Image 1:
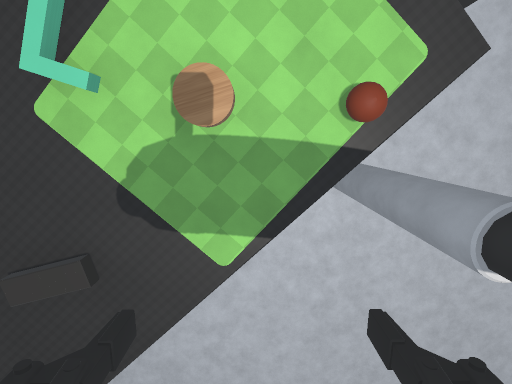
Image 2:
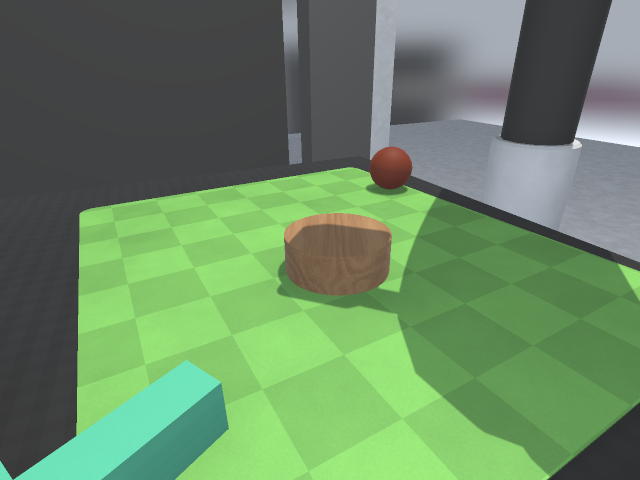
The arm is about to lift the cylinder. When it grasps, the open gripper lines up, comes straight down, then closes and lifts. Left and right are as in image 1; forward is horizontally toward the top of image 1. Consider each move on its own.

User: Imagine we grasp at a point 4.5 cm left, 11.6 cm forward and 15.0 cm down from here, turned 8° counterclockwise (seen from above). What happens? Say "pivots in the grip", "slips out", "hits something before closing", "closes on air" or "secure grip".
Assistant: closes on air

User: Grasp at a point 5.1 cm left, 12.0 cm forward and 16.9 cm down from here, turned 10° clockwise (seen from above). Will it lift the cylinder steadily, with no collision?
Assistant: Yes.

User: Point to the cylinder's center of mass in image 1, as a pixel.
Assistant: (205, 96)

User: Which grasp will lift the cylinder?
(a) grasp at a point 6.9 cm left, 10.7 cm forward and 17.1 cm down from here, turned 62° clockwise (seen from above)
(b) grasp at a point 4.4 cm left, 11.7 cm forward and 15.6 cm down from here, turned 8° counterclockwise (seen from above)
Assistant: (b)

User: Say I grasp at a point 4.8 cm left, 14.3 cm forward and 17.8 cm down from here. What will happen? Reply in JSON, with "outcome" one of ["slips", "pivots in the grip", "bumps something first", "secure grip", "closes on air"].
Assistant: {"outcome": "bumps something first"}

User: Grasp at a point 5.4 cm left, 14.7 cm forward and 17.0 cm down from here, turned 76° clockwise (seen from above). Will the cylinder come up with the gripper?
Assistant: No

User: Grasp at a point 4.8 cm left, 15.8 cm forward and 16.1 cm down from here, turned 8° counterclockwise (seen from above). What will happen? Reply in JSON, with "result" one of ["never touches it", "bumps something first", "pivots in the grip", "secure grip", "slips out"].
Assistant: {"result": "never touches it"}

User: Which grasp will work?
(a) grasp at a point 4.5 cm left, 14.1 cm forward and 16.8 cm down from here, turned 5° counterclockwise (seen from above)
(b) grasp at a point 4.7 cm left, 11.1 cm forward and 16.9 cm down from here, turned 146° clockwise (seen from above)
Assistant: (b)

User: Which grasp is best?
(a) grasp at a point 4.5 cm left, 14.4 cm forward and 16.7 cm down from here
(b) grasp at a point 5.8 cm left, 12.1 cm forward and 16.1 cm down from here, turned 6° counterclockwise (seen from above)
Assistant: (b)

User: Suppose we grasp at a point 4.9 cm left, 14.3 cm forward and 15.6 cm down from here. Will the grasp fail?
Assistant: Yes.
